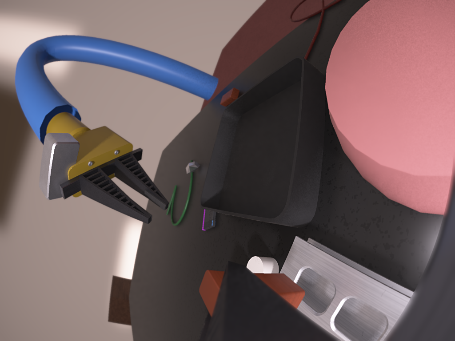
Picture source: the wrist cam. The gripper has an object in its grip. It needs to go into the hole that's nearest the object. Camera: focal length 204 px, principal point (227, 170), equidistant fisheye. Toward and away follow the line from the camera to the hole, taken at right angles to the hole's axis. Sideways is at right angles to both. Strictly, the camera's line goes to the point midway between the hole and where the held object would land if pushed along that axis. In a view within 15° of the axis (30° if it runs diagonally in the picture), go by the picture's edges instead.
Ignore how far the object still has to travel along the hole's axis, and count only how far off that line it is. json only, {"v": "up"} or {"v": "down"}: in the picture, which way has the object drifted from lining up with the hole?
{"v": "up"}
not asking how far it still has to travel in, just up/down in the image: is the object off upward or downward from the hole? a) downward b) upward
b
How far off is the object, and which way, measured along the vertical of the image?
1.1 mm toward the top
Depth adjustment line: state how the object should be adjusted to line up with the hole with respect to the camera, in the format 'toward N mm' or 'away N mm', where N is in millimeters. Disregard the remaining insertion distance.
toward 1.4 mm
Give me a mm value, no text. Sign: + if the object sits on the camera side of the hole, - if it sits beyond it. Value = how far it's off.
-1.4
